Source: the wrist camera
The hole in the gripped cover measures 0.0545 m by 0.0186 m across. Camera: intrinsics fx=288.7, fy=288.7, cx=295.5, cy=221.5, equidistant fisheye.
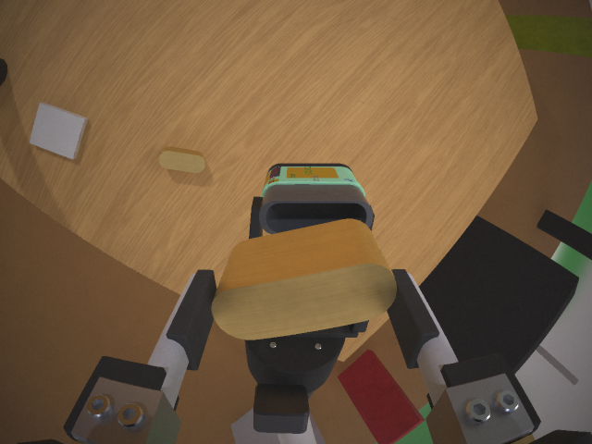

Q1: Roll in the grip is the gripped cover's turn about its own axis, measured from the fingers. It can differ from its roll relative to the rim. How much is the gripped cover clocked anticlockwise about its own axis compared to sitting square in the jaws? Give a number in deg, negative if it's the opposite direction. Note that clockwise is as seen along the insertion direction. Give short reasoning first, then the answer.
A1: Across its leading end, its midline runs from (232, 267) to (372, 239)
Square in the fingers, that would run from (228, 253) to (372, 253)
So it's rolled about 13° anticlockwise
So: 13
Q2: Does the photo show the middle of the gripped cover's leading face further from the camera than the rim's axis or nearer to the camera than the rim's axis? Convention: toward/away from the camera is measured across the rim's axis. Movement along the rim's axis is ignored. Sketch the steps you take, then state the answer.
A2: Leading end at (301, 254), rim at (316, 218)
Gap along the axis ≈ 23.5 mm
Pushed straight on, it lands at (299, 226)
Its miss has a component of 6.8 px further from the camera
Scale that way ≈ 1.91 px/mm
Offset = 6.8 / 1.91 = 3.6 mm
So: Further
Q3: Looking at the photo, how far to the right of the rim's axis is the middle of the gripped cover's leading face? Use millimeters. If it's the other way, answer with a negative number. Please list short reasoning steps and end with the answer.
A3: Leading end at (301, 254), rim at (316, 218)
Gap along the axis ≈ 23.5 mm
Pushed straight on, it lands at (299, 226)
Its miss has a component of 17.7 px to the left
Scale that way ≈ 2.15 px/mm
Offset = 17.7 / 2.15 = 8.2 mm
So: -8.2
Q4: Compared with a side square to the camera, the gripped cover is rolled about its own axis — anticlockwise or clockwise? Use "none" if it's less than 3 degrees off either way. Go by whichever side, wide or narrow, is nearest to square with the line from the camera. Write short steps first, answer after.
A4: Across its leading end, its midline runs from (232, 267) to (372, 239)
Square to the camera, that would run from (229, 255) to (372, 251)
So it's rolled about 11° anticlockwise
So: Anticlockwise
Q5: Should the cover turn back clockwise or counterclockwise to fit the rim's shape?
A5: clockwise
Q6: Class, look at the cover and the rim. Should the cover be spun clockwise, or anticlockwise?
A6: clockwise
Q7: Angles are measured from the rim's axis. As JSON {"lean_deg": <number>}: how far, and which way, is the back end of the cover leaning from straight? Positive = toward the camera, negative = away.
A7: {"lean_deg": 3}
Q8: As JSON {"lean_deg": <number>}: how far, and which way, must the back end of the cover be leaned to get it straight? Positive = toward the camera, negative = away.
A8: {"lean_deg": -3}
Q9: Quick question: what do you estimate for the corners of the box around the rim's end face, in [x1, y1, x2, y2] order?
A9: [259, 200, 372, 235]
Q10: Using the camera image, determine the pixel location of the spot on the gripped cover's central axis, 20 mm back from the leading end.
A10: (301, 284)
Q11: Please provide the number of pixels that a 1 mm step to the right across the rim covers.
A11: 2.2
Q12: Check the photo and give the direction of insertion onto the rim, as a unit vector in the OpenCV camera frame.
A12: [-0.01, -0.45, 0.89]
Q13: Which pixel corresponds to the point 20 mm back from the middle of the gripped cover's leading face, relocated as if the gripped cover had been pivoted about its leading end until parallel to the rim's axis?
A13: (302, 286)
